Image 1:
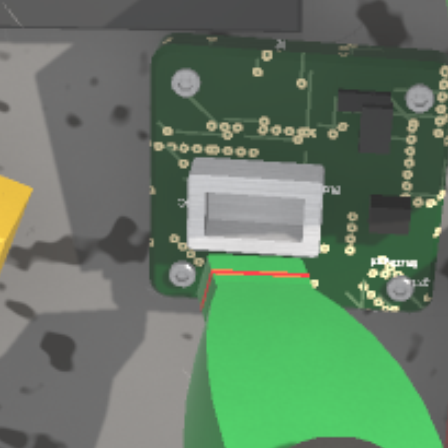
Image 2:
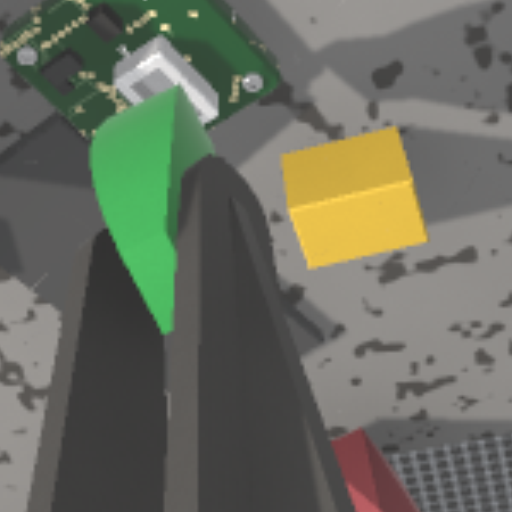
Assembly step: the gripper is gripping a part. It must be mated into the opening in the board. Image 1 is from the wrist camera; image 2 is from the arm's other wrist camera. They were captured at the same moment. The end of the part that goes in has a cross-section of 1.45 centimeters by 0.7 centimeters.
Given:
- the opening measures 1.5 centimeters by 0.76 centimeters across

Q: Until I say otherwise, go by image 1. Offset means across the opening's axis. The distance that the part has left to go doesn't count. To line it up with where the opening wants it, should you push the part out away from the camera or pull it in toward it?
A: Pull in
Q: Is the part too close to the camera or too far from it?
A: Too far
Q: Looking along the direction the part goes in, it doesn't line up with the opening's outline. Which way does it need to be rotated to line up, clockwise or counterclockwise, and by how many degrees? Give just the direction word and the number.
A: counterclockwise 11
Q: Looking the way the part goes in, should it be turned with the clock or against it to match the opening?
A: Against it
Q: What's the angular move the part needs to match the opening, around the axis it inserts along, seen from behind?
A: 11 degrees counterclockwise
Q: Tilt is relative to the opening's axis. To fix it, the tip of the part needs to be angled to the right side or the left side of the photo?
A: It needs to be angled to the right side.
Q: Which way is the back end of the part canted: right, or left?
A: It's canted right.
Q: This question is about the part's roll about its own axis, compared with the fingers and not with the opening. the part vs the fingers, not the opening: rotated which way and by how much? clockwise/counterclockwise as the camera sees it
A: clockwise, 14°
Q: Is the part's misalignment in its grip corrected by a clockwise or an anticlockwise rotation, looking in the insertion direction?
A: Anticlockwise
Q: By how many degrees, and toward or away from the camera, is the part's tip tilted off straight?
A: 10 degrees, toward the camera.
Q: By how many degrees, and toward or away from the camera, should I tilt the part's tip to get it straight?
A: 10 degrees, away from the camera.
